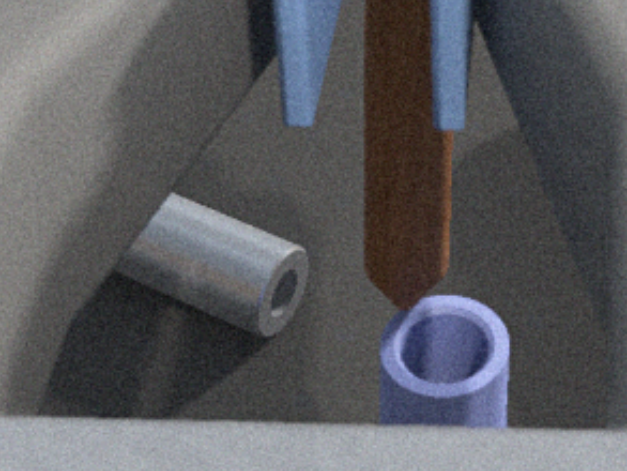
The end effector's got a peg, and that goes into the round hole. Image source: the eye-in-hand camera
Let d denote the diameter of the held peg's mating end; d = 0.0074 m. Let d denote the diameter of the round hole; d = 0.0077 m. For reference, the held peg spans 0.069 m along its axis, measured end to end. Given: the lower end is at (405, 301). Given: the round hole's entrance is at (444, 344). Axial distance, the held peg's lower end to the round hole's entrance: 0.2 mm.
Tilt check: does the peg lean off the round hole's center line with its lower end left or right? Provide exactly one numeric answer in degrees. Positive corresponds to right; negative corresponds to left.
0
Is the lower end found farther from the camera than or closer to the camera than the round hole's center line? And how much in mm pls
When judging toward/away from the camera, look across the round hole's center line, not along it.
4.7 mm farther
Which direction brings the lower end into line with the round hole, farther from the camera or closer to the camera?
closer
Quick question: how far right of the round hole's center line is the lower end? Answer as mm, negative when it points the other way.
-3.5
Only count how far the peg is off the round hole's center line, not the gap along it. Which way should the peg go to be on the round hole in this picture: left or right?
right
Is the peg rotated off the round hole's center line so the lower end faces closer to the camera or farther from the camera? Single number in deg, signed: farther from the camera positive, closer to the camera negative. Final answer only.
0
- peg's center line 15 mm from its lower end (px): (407, 164)
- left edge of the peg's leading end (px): (393, 301)
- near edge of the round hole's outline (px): (444, 380)
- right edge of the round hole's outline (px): (489, 343)
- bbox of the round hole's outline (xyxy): [399, 309, 489, 380]
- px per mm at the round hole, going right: 11.7
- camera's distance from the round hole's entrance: 14.2 cm
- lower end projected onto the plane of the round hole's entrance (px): (405, 303)
